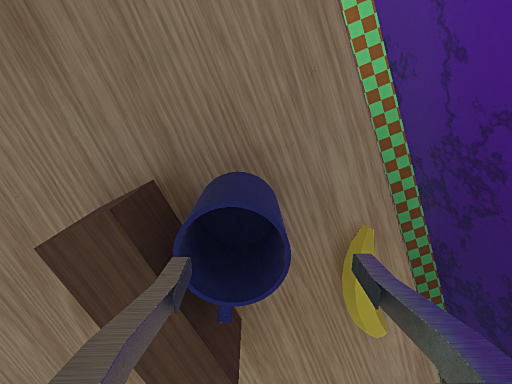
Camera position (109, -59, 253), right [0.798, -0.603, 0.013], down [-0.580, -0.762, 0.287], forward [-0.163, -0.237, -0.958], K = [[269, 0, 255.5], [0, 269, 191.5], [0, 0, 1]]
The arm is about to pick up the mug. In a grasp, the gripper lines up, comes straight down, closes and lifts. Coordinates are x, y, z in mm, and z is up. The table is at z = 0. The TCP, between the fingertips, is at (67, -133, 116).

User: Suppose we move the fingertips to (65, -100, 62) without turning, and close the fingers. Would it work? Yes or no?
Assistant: No

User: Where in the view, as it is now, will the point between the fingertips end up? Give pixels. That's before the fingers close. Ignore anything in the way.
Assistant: (239, 194)

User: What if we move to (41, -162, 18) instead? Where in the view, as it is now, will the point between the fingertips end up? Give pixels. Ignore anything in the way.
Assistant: (261, 244)

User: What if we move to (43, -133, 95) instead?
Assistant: (241, 265)

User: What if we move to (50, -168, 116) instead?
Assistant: (283, 317)

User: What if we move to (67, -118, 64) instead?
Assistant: (255, 212)
